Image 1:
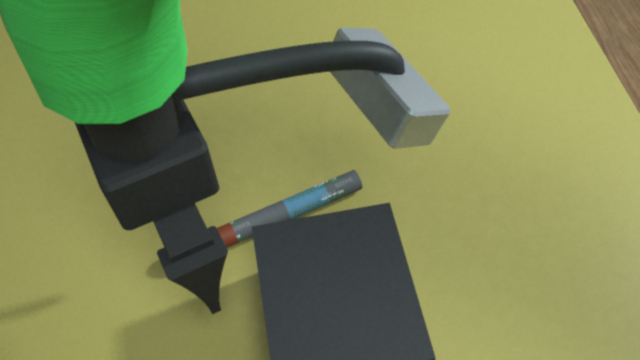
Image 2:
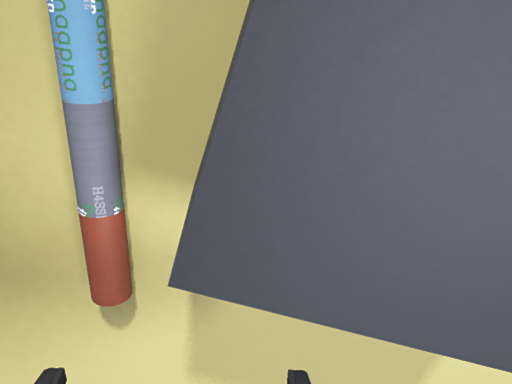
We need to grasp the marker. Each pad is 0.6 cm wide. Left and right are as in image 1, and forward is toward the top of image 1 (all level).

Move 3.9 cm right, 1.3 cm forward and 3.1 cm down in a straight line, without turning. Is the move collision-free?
No
